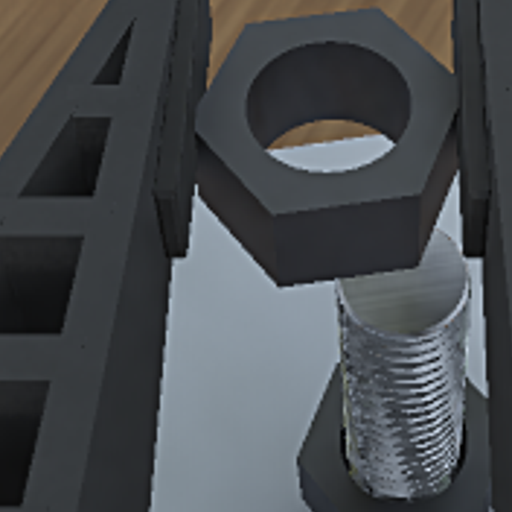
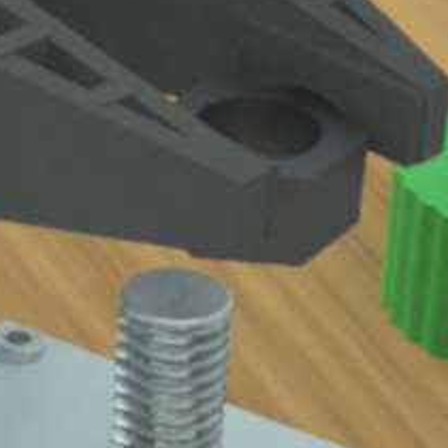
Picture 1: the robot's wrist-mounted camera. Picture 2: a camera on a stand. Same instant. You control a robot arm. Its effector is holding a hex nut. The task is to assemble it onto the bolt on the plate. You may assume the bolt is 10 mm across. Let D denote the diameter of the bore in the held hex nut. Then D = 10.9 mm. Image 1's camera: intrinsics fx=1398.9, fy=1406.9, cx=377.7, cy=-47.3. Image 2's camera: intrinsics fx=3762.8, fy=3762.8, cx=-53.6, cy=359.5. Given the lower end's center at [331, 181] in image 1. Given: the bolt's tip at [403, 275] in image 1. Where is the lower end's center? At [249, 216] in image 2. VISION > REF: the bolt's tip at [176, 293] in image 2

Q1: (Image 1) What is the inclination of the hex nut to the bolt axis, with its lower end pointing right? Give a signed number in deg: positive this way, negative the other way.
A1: -1
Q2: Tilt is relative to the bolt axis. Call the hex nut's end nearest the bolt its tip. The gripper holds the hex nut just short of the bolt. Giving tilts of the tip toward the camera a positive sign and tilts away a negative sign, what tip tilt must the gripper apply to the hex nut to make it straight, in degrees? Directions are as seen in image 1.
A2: -2°
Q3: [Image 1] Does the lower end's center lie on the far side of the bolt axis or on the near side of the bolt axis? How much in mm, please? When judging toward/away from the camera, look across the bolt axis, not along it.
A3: Far side, 3.4 mm
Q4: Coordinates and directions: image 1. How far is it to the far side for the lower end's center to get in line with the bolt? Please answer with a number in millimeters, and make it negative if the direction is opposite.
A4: -3.4
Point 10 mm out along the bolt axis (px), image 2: [183, 189]
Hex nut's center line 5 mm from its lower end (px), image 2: [254, 164]
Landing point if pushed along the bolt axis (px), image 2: [243, 288]
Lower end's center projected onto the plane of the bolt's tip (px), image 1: [335, 236]
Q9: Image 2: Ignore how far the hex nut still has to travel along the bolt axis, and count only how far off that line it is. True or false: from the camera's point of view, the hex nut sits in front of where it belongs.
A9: False
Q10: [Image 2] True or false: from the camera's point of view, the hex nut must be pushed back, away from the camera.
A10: False
